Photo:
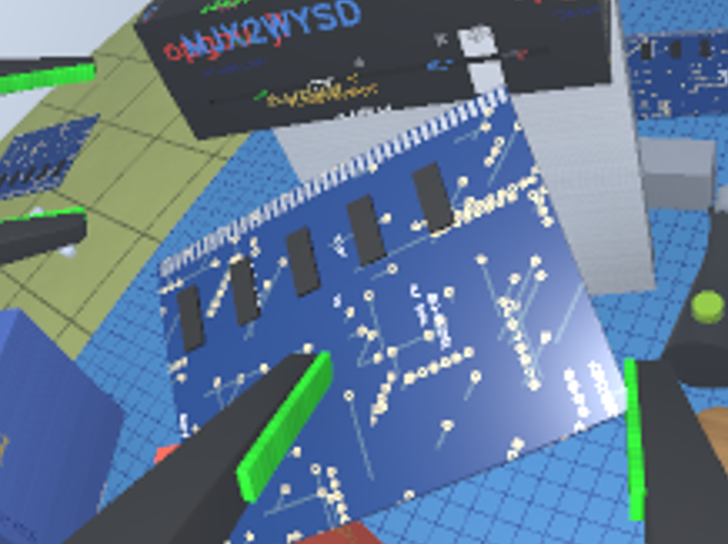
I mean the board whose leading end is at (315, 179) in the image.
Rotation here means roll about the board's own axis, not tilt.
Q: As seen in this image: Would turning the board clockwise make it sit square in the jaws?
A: Yes
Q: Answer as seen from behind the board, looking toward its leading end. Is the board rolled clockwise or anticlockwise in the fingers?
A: Anticlockwise
